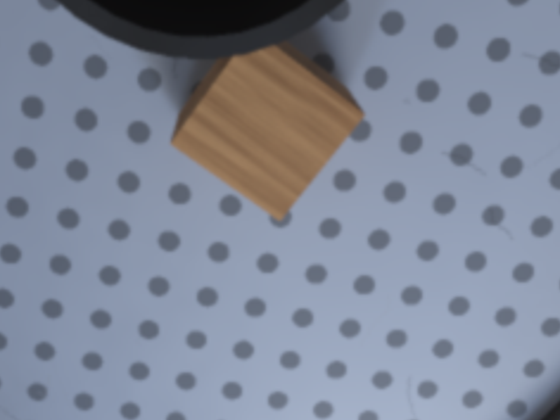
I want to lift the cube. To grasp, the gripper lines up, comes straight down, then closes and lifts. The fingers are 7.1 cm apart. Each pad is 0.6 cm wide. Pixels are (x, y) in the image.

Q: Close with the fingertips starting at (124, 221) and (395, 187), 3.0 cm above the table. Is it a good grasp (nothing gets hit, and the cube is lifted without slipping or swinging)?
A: No
